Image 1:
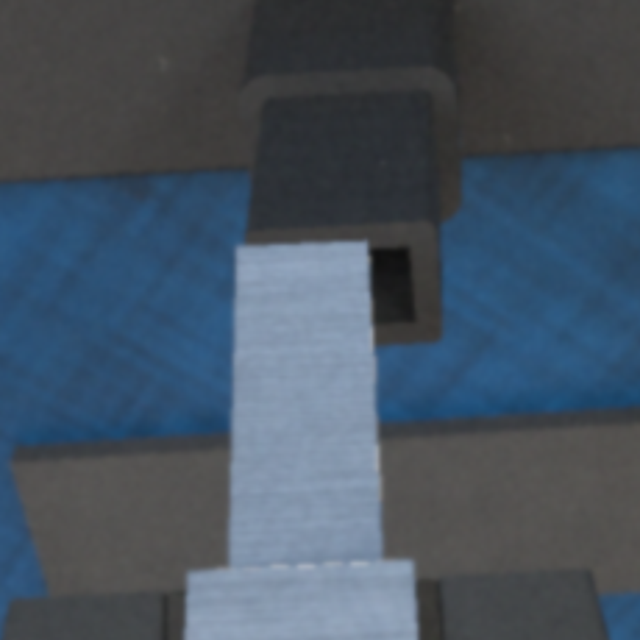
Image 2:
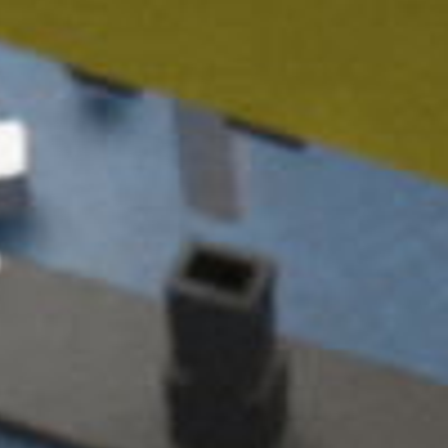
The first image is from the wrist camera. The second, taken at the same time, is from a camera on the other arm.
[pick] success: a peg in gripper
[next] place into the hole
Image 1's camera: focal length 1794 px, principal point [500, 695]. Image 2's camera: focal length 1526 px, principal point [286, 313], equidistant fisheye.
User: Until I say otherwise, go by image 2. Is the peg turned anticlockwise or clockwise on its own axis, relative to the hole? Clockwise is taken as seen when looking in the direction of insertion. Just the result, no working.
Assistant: Clockwise

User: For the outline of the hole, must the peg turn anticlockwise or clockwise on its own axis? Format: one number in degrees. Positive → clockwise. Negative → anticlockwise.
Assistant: -2

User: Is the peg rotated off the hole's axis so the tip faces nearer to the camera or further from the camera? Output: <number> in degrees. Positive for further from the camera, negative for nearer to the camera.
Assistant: 8

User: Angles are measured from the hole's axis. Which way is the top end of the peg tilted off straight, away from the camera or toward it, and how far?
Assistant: Toward the camera, 8 degrees

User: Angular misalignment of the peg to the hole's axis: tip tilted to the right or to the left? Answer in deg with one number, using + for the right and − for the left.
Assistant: 1

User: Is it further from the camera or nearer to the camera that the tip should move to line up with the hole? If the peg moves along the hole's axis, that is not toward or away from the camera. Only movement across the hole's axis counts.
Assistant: Nearer

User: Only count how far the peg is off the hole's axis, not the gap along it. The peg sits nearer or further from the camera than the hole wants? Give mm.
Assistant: Further, 6.6 mm.

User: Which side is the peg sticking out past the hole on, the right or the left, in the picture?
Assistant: right

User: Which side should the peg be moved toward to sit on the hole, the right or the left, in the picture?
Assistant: left
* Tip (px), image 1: [305, 273]
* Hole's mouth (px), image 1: [345, 288]
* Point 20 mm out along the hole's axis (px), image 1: [338, 437]
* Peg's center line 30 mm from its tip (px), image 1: [308, 575]
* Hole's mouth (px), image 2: [219, 271]
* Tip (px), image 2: [219, 204]
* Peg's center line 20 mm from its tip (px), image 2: [211, 128]
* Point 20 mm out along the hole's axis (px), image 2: [213, 185]
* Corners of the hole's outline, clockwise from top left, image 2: [195, 246], [259, 264], [243, 297], [178, 278]
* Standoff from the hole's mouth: 8.0 mm
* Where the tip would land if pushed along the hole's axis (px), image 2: [221, 238]
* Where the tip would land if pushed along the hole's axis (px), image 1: [309, 218]

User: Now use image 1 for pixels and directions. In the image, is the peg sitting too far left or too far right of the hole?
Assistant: Left
